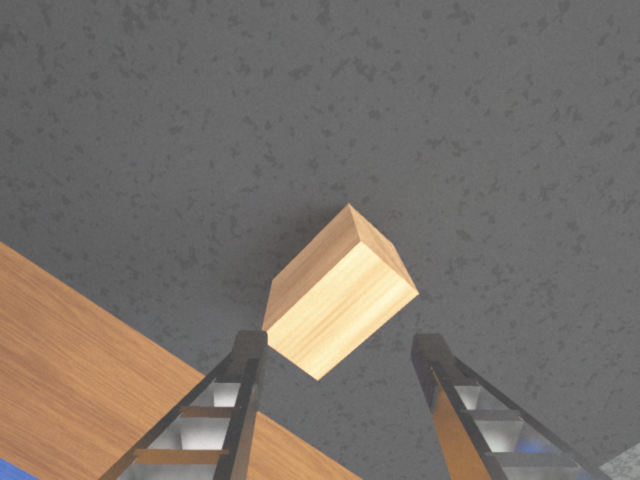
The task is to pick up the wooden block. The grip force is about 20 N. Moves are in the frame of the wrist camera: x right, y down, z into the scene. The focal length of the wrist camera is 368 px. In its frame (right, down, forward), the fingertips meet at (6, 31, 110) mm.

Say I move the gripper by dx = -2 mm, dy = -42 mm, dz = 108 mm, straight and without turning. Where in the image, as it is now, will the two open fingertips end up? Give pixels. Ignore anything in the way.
(290, 220) and (362, 222)

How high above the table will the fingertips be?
-7 mm

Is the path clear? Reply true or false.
false
